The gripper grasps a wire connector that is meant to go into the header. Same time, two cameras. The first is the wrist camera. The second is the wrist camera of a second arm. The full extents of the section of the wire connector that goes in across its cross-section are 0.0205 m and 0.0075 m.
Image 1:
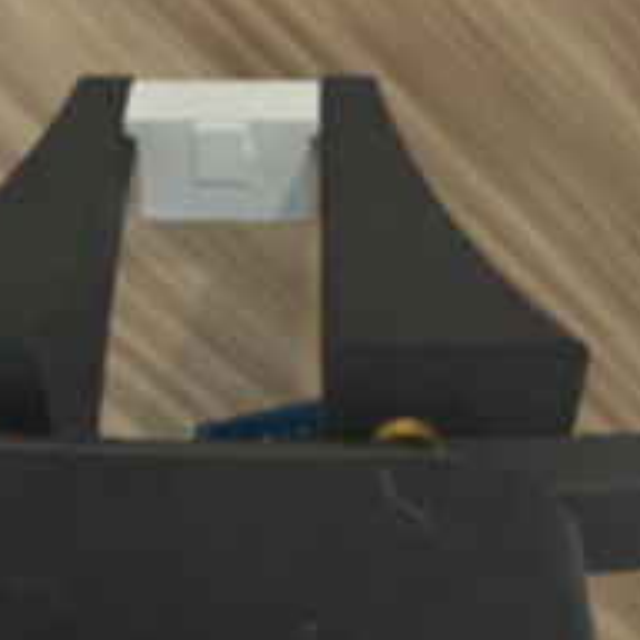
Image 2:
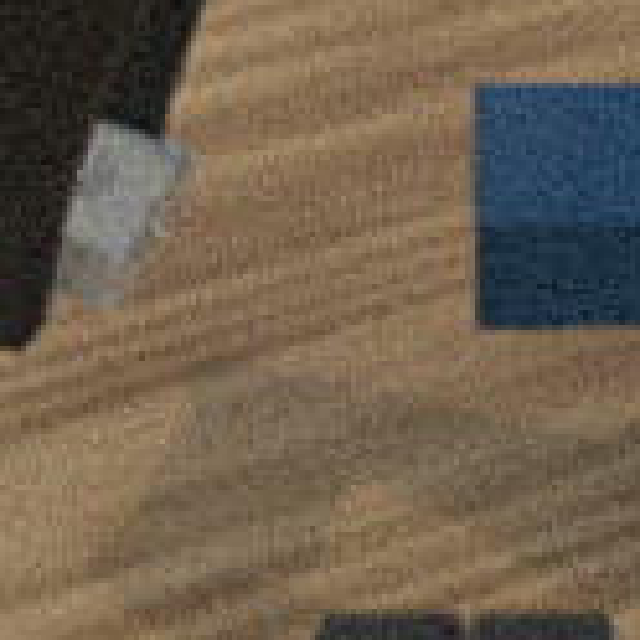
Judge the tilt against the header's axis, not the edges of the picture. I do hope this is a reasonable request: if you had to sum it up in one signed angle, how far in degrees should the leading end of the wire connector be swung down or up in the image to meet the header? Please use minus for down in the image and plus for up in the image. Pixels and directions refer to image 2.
+20°
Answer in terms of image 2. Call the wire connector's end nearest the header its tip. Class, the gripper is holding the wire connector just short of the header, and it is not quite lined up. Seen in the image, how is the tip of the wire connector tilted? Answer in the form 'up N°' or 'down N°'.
down 20°
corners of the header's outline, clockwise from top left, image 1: (206, 430), (358, 397), (358, 434), (200, 467)
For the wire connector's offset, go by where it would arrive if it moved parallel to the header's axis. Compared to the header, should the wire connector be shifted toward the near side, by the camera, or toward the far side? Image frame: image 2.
Toward the near side, 5.2 mm.
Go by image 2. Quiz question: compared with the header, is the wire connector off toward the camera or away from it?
Away from it
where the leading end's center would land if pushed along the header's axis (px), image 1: (304, 406)
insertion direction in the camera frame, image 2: [1.00, -0.02, 0.06]
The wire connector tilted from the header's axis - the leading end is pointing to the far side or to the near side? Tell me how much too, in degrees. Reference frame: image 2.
near side, 7°
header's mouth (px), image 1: (279, 432)
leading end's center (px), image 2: (153, 232)
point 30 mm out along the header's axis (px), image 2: (166, 209)
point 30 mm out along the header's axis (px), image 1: (205, 239)
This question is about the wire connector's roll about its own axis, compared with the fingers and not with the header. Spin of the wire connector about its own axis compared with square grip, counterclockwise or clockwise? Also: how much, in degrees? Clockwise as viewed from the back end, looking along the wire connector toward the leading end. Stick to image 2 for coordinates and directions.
0°
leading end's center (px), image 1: (228, 202)
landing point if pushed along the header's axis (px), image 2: (474, 227)
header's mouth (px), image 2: (473, 204)
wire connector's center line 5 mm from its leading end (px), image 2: (106, 215)
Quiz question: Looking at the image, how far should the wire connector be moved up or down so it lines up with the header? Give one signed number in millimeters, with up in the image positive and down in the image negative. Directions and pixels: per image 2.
+2.2 mm
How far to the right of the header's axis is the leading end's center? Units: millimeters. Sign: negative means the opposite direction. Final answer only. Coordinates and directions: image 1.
4.2
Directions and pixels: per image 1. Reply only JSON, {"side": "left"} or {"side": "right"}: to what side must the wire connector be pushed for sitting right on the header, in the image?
{"side": "left"}
